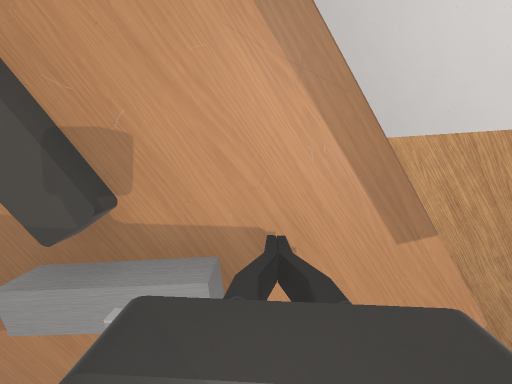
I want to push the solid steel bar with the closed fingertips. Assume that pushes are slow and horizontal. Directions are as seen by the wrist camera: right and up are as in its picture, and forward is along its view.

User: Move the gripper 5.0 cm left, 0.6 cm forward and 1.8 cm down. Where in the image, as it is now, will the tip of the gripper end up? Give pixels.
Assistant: (203, 271)

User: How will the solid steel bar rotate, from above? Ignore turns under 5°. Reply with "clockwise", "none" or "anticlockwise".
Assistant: none
